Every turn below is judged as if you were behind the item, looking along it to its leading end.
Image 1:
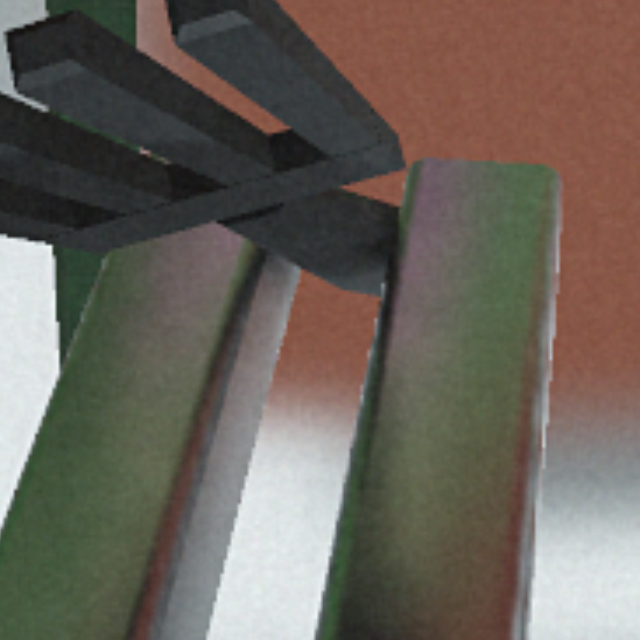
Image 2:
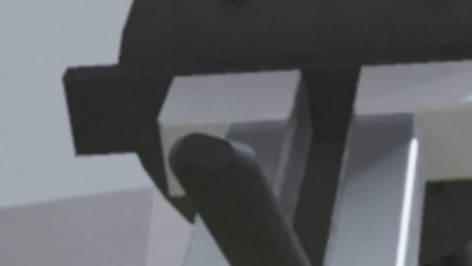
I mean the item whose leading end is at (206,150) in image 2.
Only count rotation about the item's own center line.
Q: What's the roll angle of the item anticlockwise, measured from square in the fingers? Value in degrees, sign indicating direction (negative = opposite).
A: 19
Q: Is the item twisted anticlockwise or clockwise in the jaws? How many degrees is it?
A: 19 degrees anticlockwise
